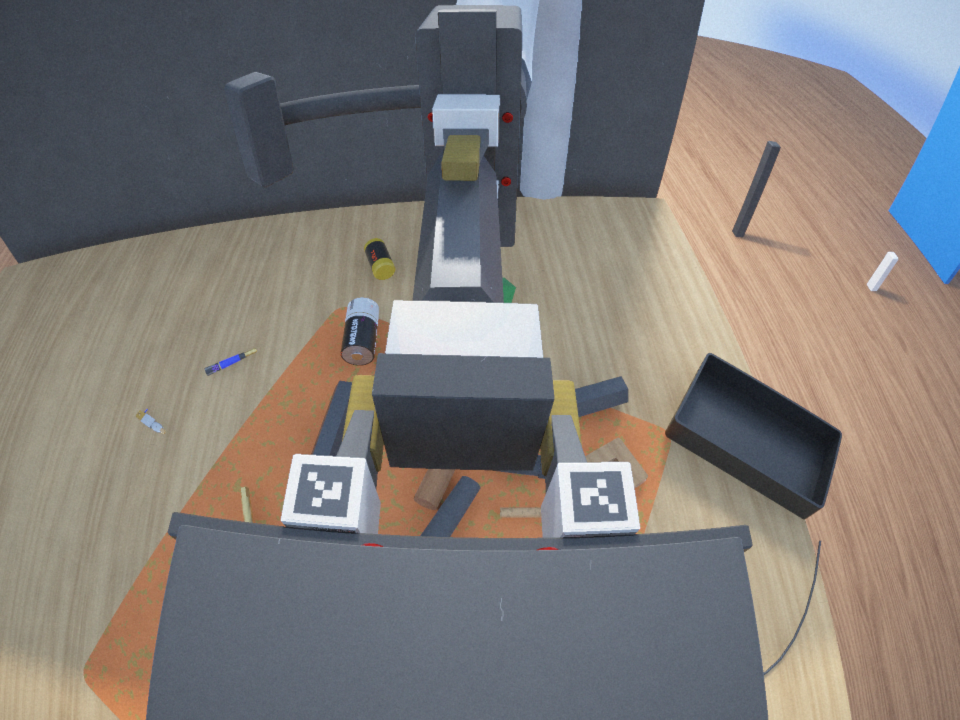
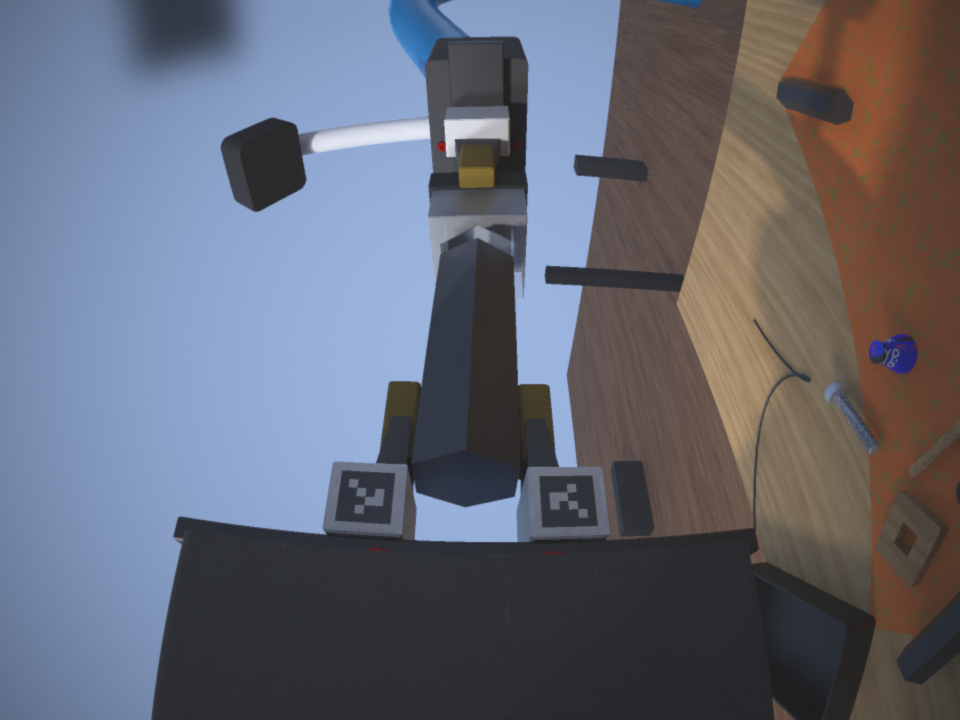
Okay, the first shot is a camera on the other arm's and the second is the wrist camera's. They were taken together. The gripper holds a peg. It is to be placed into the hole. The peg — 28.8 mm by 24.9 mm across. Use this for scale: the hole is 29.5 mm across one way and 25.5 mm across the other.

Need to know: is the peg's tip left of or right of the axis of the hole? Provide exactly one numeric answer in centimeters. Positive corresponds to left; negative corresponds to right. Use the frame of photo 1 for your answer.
0.2
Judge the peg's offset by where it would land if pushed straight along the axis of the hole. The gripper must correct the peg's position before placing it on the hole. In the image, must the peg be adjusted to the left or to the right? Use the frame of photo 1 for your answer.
To the right
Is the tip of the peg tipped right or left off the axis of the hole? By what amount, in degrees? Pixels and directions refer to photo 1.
Right, 1 deg
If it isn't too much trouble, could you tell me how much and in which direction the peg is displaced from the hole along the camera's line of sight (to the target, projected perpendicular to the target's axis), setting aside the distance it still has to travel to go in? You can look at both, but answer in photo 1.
1 mm toward the camera
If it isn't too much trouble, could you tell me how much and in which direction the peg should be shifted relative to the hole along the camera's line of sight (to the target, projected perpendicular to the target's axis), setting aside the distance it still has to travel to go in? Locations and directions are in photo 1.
1 mm away from the camera
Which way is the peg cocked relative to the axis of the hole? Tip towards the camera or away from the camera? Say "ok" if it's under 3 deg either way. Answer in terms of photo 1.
ok
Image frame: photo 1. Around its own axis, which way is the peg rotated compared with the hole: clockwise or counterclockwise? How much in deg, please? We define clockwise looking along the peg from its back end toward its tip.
Clockwise, 3 deg
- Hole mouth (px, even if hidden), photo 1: x=464, y=342
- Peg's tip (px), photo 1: x=457, y=315
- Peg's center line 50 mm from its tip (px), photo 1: x=460, y=217
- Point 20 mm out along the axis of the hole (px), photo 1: x=465, y=294
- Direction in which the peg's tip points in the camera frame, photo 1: [0.01, 0.80, -0.60]
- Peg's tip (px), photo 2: x=476, y=272
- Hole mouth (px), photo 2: x=478, y=260
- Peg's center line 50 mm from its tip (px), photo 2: x=470, y=381
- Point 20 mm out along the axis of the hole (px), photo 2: x=478, y=295
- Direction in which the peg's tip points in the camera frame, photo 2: [0.03, -0.73, 0.68]
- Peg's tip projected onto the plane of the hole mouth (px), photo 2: x=476, y=255
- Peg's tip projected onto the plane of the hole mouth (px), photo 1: x=456, y=340
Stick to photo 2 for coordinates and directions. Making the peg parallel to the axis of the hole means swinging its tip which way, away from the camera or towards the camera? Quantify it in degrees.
Towards, 1 deg
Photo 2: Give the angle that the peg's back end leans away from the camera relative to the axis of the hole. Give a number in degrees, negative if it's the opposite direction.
-1
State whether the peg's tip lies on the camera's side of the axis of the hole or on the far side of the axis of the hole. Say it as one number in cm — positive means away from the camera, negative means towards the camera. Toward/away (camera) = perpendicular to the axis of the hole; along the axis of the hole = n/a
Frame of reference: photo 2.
-0.2
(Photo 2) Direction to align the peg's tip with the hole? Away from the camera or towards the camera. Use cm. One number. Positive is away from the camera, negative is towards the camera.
0.2
